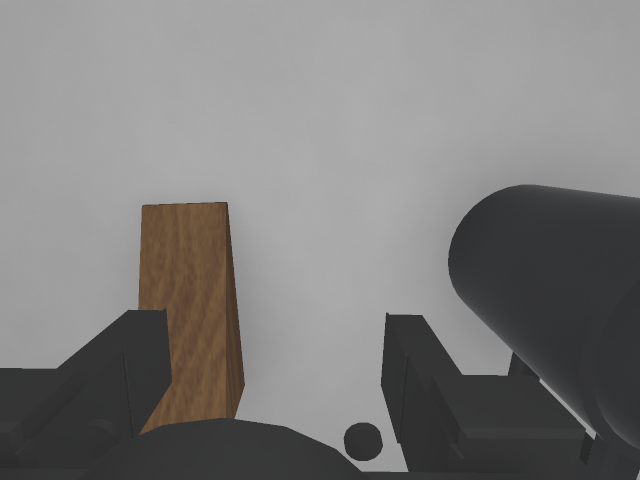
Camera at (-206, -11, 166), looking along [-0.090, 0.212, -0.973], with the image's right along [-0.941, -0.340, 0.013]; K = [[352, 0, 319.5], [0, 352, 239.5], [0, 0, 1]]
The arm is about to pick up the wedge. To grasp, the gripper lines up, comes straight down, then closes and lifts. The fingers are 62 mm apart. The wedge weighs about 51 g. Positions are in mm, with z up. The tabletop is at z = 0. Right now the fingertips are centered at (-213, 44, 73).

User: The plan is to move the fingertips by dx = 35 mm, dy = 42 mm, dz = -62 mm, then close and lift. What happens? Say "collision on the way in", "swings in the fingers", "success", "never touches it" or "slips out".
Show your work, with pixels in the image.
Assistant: Open fingertips: (128, 330) and (258, 332)
Their height above the table: 11 mm
Way in: clear.
The fingers overlap it by 21 mm from their tips.
Width at the pads: 39 mm
Once gripped, the pads press on it head-on.
Weight: about 51 g
Center of mass: (192, 340), 3 mm horizontally from the middle of where it's gripped
The pads can hold that.
Answer: success

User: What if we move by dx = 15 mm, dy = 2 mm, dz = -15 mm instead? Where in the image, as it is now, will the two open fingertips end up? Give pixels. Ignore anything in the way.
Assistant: (141, 312) and (330, 316)

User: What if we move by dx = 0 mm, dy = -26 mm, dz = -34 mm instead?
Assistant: (224, 238) and (392, 241)

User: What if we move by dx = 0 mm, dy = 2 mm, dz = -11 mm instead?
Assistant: (182, 332) and (374, 335)
